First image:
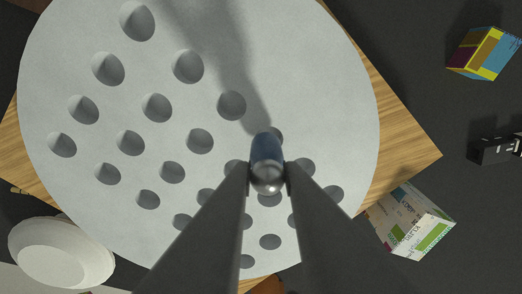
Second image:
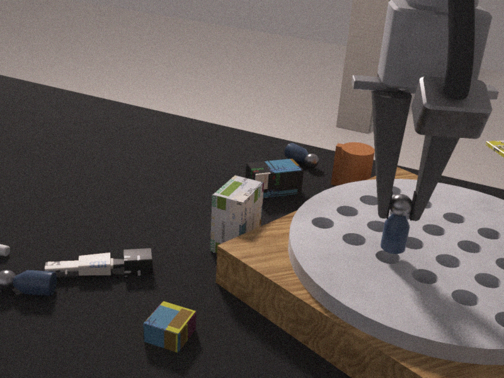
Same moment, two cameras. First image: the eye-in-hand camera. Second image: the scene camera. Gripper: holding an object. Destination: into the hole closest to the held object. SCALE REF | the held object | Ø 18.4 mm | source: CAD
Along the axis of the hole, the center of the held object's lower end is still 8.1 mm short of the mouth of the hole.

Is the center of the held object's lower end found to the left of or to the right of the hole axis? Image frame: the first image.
left
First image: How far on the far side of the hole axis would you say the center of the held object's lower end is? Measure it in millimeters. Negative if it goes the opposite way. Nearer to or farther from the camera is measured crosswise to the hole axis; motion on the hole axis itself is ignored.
0.4
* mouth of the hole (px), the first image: (269, 139)
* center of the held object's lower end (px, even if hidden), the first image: (265, 145)
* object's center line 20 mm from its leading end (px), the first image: (266, 160)
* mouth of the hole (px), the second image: (388, 257)
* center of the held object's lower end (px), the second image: (392, 247)
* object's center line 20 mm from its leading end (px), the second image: (397, 224)
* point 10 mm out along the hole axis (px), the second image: (390, 245)
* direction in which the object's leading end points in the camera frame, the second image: [-0.06, 0.89, 0.45]
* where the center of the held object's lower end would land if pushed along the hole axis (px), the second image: (390, 256)
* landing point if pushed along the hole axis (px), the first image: (265, 140)
